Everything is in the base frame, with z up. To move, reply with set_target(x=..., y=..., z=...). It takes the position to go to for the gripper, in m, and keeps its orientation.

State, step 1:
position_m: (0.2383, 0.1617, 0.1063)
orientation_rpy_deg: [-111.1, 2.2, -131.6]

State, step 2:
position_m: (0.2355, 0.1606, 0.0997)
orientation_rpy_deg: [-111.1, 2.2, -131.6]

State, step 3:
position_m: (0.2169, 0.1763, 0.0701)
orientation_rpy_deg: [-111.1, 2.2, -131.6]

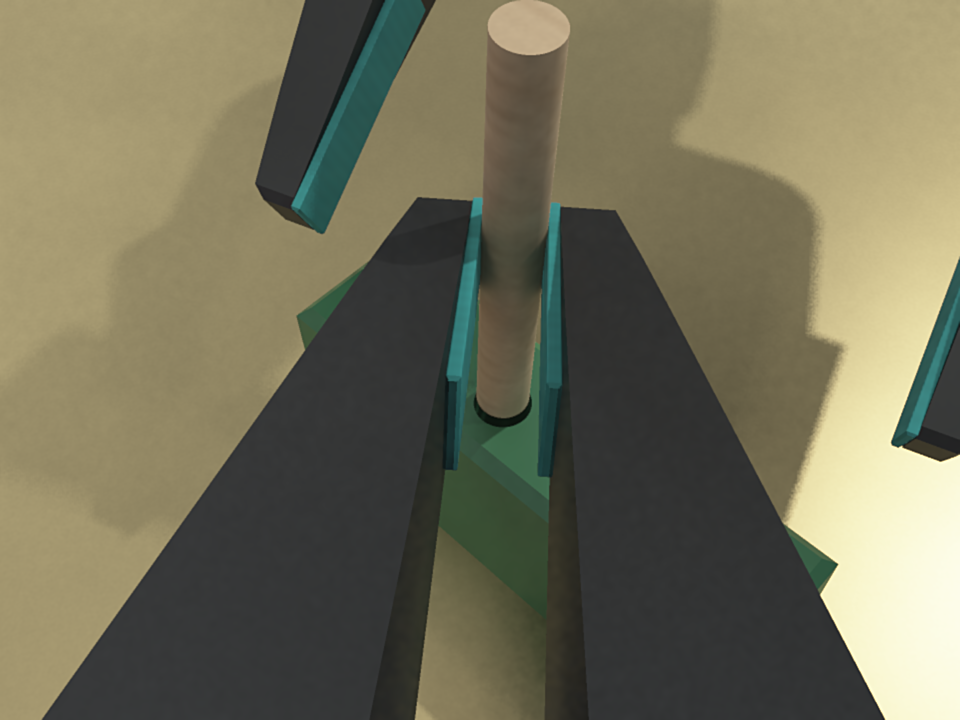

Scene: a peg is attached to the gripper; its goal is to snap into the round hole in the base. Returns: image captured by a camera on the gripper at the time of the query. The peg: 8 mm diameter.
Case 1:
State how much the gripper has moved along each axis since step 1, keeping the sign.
(-0.0214, 0.0146, -0.0362)
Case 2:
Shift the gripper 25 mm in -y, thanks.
set_target(x=0.2169, y=0.1513, z=0.0701)
